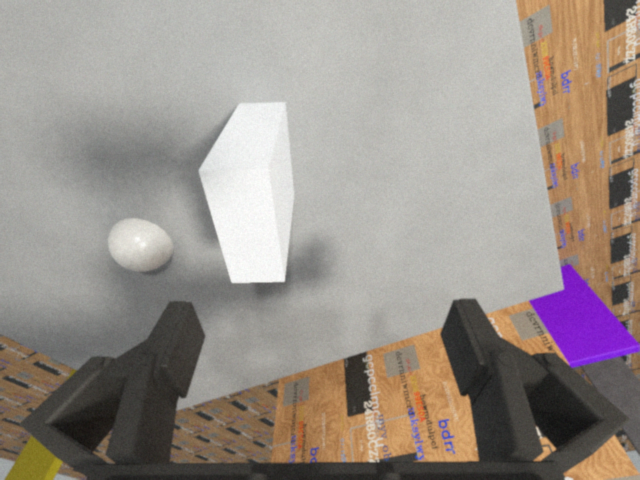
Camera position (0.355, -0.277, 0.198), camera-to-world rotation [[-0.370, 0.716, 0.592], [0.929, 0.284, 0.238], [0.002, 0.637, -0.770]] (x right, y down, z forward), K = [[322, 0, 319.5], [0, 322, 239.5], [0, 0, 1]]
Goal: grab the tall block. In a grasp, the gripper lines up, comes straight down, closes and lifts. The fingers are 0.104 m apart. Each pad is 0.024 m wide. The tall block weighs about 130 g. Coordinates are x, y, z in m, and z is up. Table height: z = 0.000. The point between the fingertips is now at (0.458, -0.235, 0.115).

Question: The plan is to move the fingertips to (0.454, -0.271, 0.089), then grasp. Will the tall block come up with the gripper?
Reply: No
